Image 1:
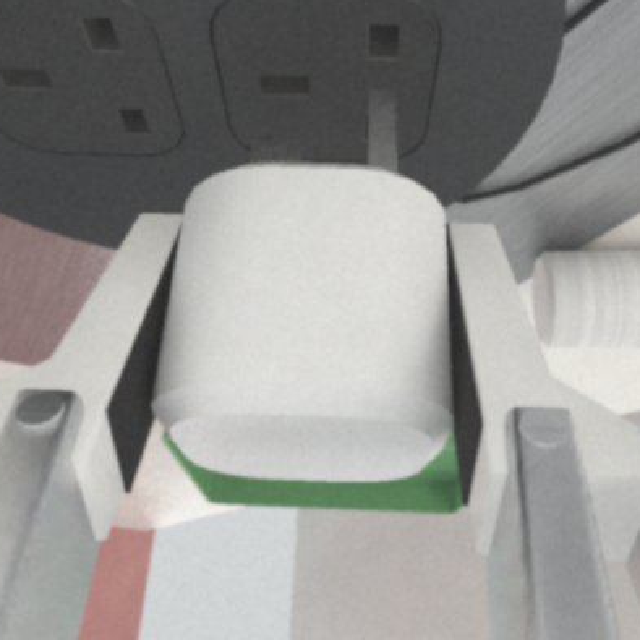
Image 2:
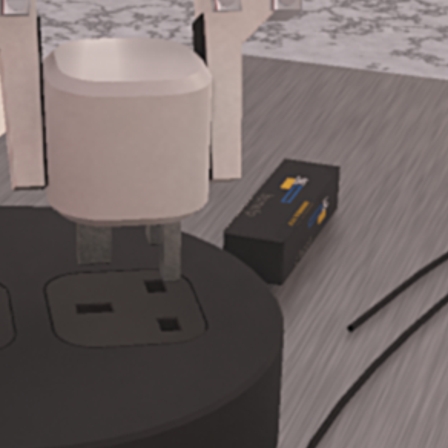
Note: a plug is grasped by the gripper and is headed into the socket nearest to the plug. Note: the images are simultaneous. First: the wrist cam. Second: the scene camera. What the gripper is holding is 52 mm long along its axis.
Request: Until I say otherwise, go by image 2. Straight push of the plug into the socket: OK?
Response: Yes. It's lined up and straight, so guide it straight in.
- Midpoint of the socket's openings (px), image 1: (326, 88)
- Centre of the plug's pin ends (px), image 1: (322, 144)
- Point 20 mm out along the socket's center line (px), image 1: (321, 179)
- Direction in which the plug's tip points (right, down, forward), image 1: [0.04, -0.87, 0.50]
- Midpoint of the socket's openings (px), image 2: (124, 306)
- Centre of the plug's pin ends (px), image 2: (124, 260)
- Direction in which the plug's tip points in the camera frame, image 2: [-0.03, 0.92, 0.40]
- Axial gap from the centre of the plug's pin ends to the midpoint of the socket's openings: 13 mm
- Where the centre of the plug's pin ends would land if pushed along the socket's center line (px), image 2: (123, 306)
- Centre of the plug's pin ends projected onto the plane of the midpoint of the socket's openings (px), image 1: (326, 88)
